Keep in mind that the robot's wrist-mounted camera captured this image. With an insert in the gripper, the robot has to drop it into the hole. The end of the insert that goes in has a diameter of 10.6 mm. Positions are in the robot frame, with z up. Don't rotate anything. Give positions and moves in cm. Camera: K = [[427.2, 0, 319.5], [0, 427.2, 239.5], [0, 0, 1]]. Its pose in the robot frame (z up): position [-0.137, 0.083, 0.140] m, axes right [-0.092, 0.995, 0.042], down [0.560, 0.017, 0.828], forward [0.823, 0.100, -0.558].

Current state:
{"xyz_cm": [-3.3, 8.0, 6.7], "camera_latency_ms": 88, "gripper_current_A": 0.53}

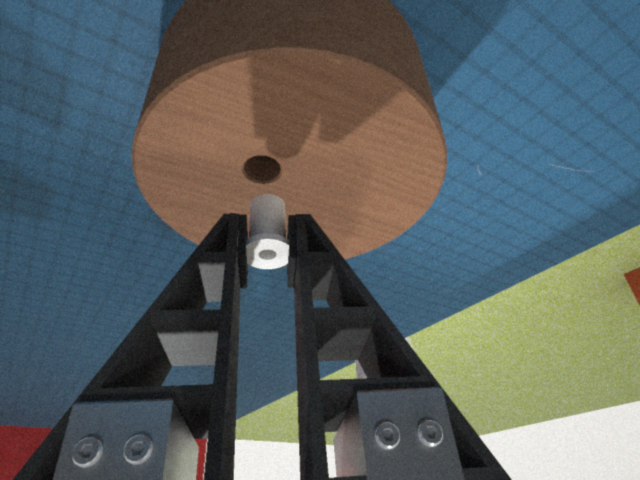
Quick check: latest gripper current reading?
0.53 A

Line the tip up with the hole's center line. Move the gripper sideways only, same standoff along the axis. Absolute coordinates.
[-3.6, 7.8, 6.7]

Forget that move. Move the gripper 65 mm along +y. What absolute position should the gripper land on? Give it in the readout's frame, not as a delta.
[-3.3, 14.5, 6.7]
